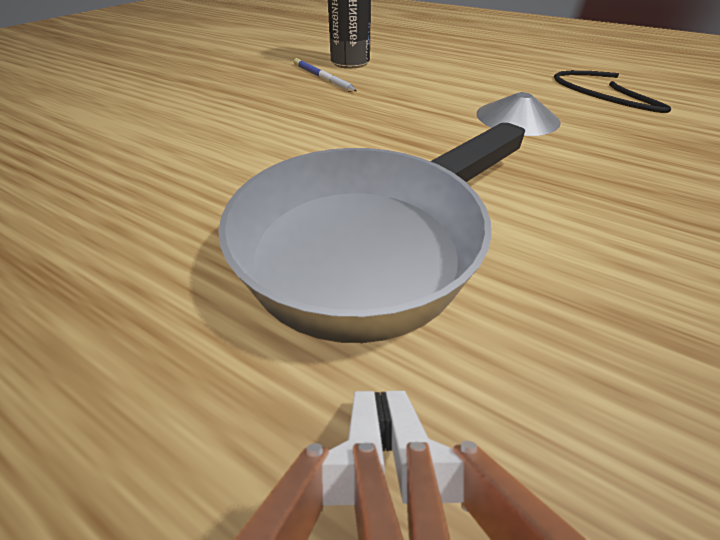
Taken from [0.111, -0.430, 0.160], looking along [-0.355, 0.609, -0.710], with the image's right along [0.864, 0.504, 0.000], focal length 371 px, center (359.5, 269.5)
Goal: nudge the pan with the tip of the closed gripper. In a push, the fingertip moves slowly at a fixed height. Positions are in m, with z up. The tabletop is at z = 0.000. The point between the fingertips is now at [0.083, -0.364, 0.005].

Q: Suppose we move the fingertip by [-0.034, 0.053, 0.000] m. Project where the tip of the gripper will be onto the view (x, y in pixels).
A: [371, 294]

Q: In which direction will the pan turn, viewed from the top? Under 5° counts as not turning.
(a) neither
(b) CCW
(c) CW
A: a
